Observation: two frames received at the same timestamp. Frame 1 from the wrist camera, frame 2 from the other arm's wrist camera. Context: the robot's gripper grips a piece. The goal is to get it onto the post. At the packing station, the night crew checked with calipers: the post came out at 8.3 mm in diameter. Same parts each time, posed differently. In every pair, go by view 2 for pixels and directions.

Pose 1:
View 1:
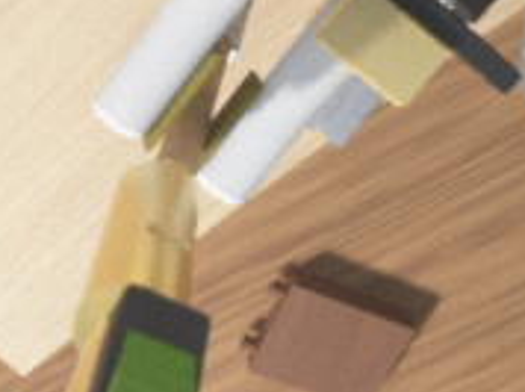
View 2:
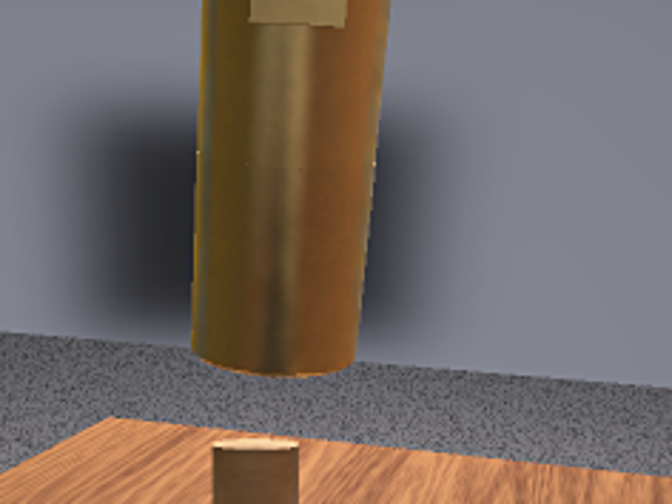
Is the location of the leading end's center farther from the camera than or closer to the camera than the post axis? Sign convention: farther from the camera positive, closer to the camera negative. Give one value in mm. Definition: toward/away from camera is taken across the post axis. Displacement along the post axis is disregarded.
0.1

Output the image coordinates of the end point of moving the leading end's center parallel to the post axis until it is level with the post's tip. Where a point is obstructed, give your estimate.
[272, 444]

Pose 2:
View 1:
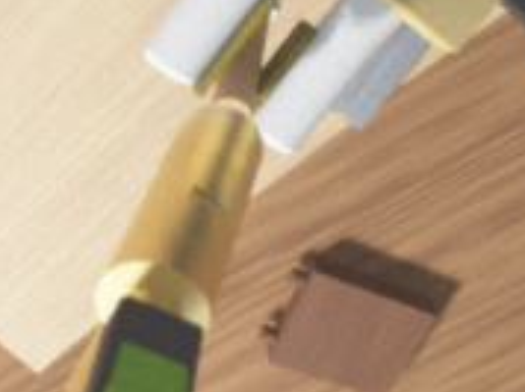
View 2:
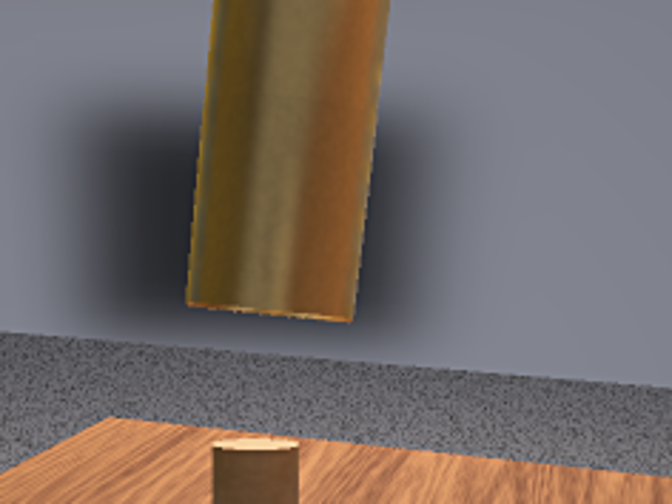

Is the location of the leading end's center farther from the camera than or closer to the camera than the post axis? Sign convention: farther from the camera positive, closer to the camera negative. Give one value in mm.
-1.0

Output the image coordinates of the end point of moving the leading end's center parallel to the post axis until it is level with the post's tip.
[268, 445]

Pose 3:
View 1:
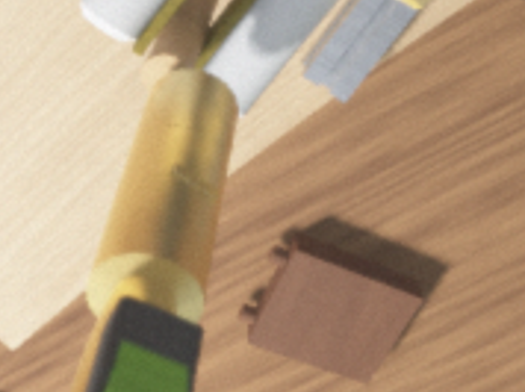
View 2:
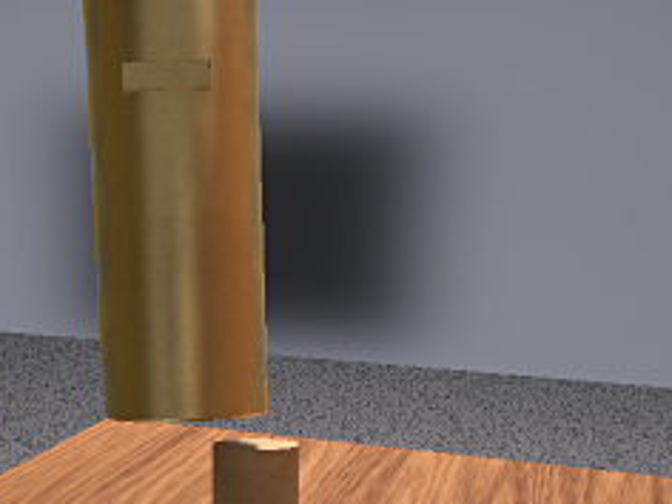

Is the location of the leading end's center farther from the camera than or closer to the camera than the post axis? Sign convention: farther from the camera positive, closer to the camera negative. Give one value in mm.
0.6

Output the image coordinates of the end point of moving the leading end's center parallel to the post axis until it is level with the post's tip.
[186, 443]

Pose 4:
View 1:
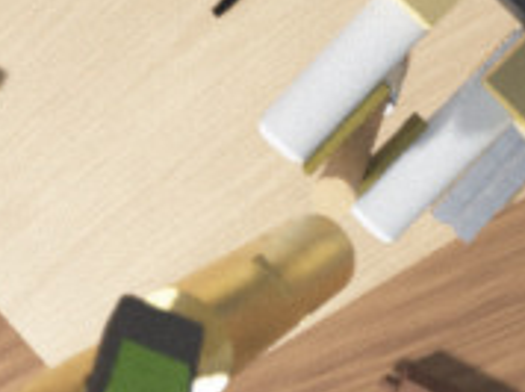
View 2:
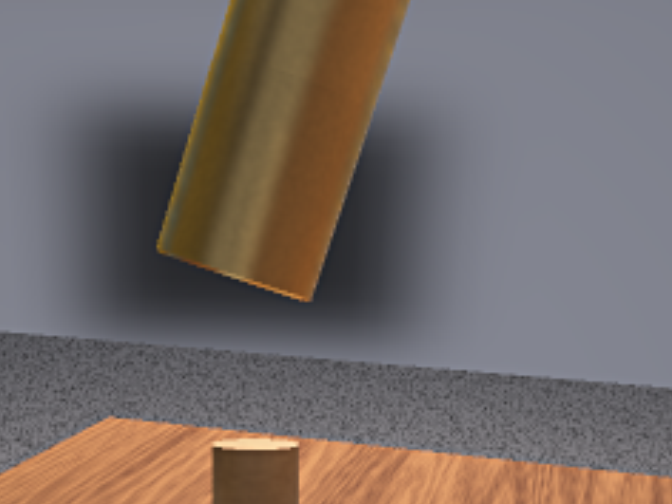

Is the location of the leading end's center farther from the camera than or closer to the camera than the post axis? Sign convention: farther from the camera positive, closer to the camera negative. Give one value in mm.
3.2

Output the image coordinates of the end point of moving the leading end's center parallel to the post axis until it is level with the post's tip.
[233, 439]
